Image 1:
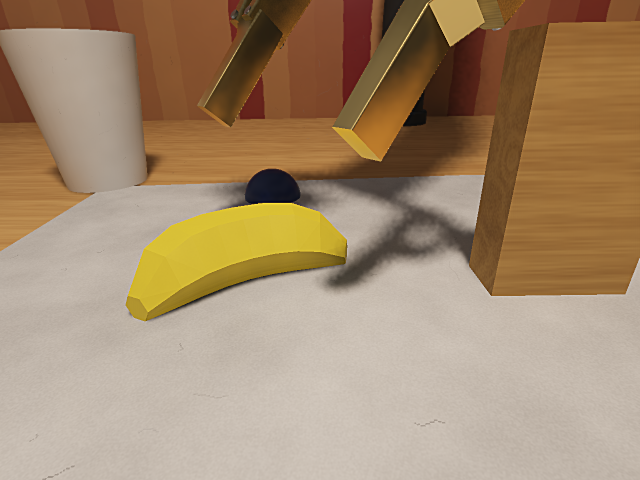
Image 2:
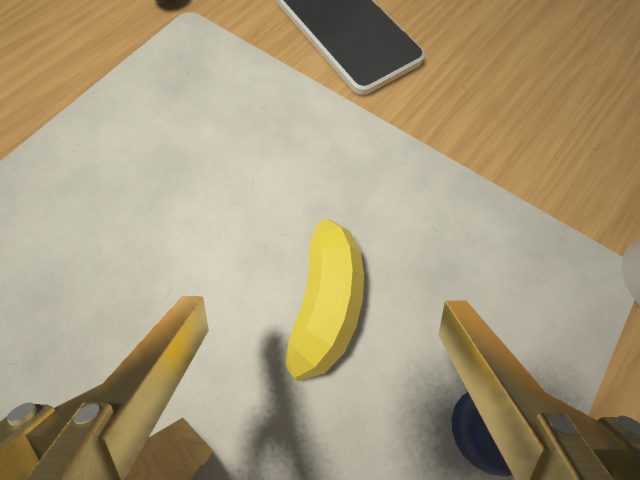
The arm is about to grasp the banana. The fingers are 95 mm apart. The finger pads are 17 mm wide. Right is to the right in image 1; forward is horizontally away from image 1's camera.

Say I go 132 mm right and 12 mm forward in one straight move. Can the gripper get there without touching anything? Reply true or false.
false
